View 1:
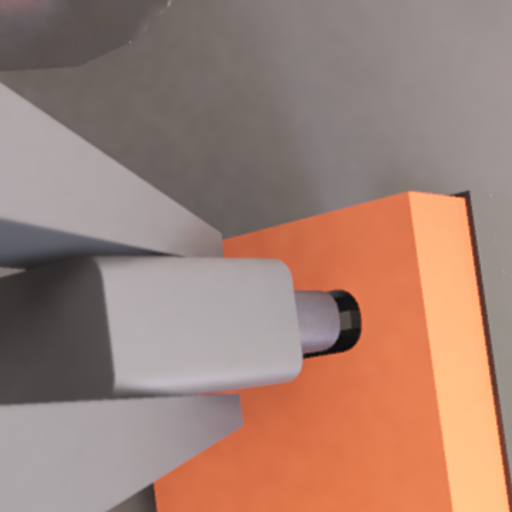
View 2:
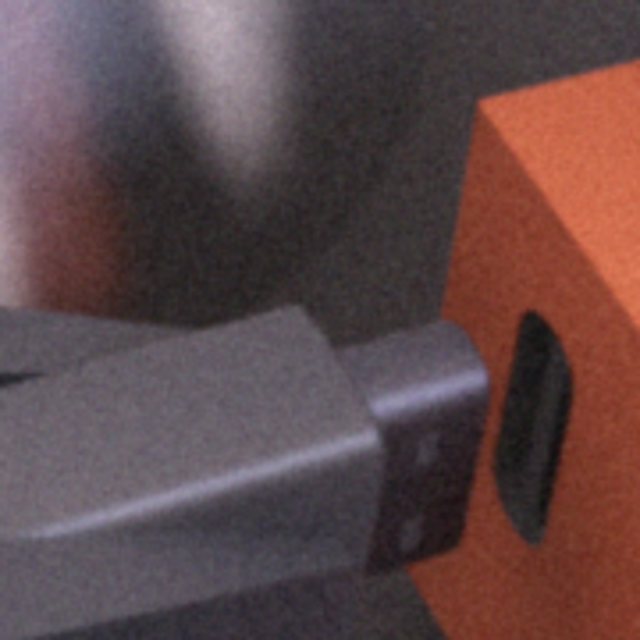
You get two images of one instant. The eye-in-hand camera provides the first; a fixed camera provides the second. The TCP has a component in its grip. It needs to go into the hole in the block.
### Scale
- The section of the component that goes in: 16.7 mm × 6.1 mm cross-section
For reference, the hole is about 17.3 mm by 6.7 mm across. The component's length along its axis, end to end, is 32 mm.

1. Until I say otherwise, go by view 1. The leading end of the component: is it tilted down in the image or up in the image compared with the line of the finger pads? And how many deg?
1° up

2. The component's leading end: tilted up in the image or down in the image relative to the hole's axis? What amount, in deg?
1° up

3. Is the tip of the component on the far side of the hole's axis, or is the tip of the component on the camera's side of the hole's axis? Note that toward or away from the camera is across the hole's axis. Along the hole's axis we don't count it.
camera's side
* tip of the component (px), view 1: (275, 328)
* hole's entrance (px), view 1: (295, 329)
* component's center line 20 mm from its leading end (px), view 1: (137, 336)
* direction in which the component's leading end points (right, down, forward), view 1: [0.63, -0.04, 0.77]
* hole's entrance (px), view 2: (531, 429)
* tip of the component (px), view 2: (453, 436)
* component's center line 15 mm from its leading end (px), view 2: (220, 506)
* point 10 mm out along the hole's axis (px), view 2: (379, 473)
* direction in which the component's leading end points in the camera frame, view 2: [0.91, -0.23, 0.34]
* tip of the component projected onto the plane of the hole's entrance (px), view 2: (535, 412)
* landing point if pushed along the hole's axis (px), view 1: (306, 326)
